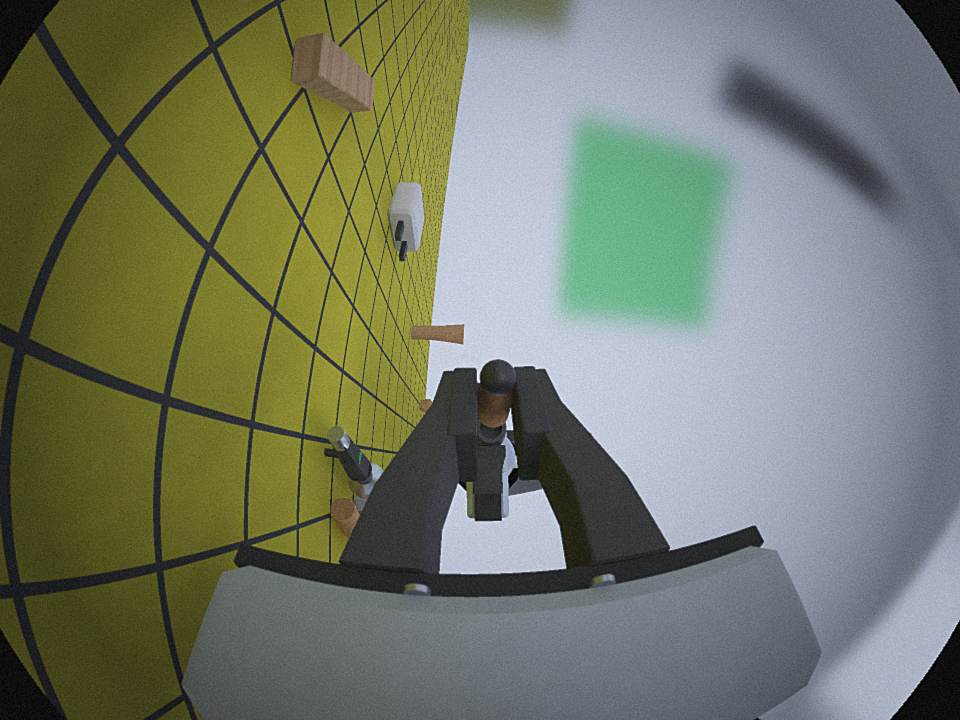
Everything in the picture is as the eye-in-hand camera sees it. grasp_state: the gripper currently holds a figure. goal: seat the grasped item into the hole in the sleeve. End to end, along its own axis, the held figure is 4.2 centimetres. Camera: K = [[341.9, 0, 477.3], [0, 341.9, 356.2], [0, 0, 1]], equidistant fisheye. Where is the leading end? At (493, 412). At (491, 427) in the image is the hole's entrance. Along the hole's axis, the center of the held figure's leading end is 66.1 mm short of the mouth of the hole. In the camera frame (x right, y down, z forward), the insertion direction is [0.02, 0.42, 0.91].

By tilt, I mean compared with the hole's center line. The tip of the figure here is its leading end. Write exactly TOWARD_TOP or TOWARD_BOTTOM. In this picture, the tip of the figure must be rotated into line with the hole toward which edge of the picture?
TOWARD_TOP
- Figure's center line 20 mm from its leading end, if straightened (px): (494, 398)
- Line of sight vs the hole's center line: 13 degrees
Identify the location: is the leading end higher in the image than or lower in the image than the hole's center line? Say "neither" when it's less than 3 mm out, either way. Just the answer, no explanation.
Lower
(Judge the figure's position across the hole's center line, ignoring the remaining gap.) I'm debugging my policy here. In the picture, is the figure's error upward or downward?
Downward
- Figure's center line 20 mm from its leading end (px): (495, 395)
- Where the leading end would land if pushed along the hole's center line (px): (490, 441)
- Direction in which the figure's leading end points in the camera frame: [0.00, 0.46, 0.89]
